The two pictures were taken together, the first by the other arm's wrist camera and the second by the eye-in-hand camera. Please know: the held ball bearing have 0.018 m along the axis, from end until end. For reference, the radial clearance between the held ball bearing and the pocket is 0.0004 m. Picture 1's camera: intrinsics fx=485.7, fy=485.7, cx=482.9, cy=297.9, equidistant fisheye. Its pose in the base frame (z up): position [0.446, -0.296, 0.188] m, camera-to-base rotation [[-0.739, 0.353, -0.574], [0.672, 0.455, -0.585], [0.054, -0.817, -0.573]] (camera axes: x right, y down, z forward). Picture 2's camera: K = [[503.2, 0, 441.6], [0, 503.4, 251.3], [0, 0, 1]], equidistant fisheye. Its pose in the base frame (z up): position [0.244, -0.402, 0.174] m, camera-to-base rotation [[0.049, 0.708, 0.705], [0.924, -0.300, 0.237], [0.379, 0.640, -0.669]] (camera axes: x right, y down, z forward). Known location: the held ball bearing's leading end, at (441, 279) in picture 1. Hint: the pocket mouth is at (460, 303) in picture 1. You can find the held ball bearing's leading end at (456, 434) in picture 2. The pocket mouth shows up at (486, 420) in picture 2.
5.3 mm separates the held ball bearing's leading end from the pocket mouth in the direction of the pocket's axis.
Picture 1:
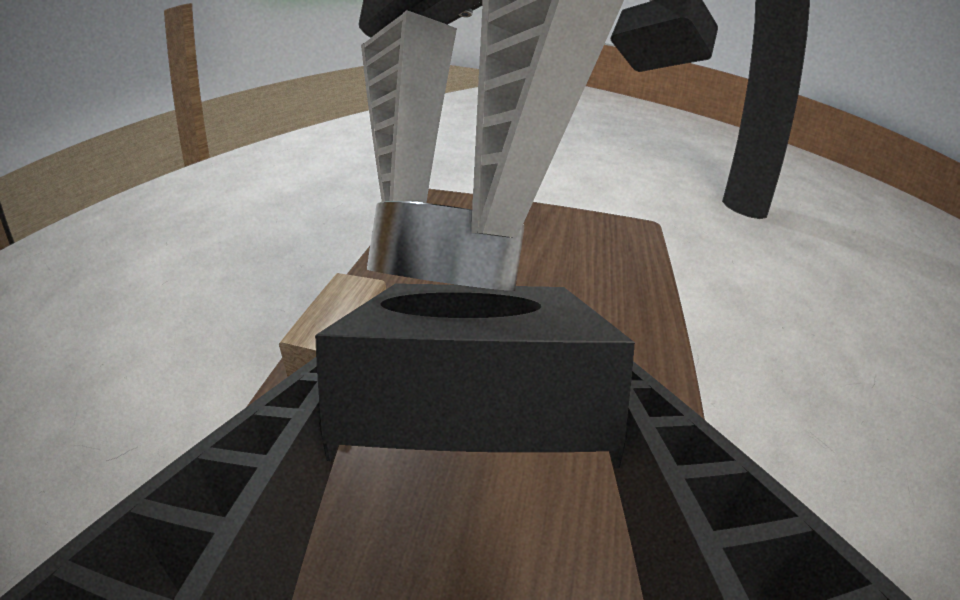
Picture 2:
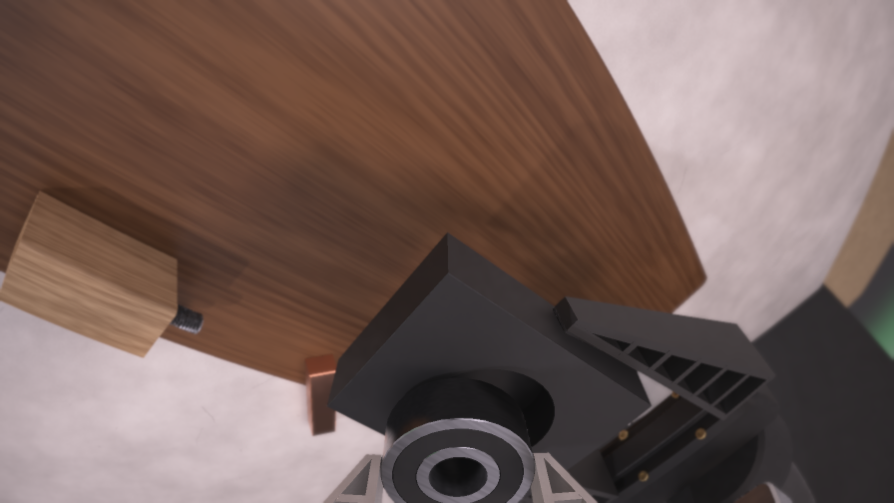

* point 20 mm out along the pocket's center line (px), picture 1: (462, 224)
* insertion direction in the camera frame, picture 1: [-0.02, 0.99, 0.15]
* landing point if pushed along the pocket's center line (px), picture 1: (440, 298)
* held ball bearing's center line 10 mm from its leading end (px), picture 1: (446, 242)
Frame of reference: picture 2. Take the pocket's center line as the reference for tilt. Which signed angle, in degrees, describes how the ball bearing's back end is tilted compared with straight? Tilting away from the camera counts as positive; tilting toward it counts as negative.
-8.6°
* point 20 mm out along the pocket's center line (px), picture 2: (490, 474)
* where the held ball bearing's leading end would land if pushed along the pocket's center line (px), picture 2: (455, 421)
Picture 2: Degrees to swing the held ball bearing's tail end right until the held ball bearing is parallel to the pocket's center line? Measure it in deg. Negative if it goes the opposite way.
-1.2
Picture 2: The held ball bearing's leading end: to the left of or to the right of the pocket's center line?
left
